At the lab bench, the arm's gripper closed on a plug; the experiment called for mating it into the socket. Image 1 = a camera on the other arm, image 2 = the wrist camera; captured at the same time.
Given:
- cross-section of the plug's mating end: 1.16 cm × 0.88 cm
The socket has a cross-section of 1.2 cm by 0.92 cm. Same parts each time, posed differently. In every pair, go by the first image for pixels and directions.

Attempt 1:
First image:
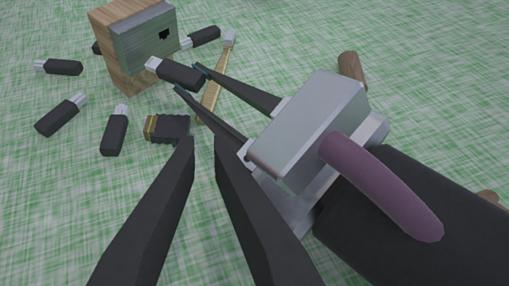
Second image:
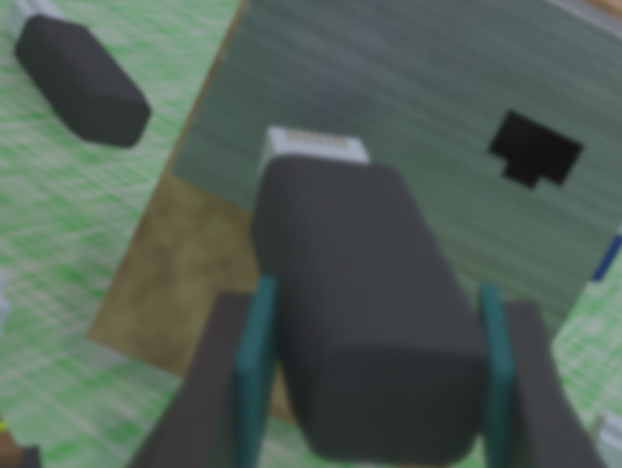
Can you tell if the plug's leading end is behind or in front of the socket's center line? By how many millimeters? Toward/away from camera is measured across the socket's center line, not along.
9 mm in front
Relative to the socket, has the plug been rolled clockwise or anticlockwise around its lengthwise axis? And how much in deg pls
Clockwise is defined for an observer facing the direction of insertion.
13° anticlockwise
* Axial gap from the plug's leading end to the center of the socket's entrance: 12 mm

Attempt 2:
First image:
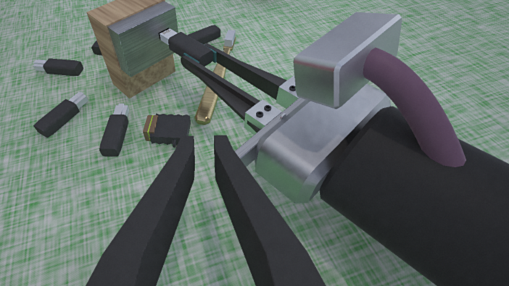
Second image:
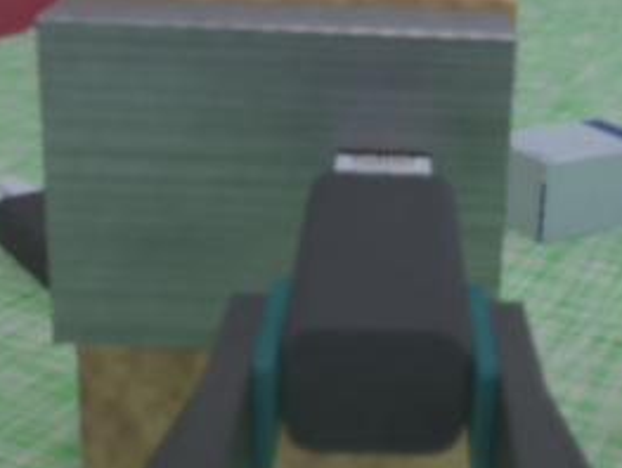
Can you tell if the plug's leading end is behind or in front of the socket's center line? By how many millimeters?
0 mm
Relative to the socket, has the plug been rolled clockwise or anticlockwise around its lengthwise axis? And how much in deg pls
0°
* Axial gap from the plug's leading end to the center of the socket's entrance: 2 mm

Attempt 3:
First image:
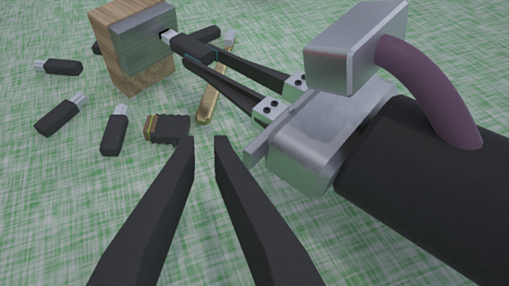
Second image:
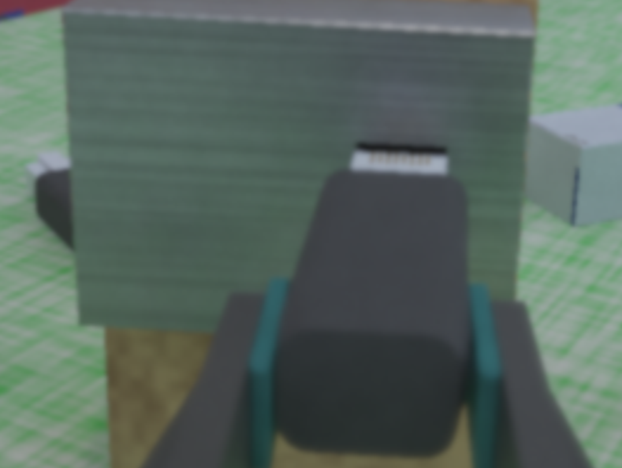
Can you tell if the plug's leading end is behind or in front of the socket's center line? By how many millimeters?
0 mm
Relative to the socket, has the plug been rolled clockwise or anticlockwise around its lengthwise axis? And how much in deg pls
0°
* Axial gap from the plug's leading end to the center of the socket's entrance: 4 mm

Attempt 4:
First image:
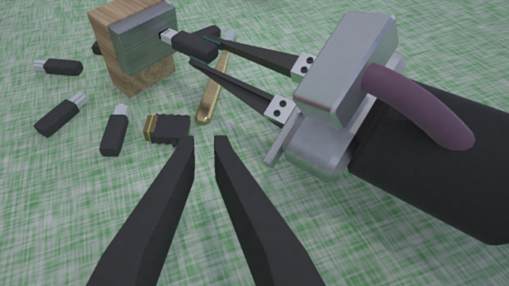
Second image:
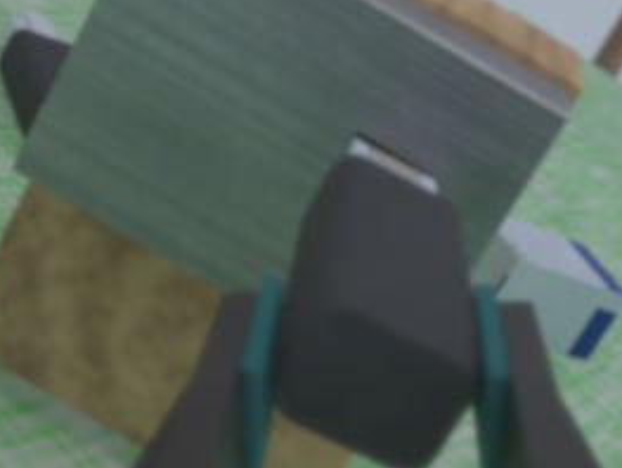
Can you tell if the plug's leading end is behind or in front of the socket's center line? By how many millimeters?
0 mm
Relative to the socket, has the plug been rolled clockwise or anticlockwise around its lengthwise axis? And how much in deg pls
0°
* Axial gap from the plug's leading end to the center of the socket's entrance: 2 mm
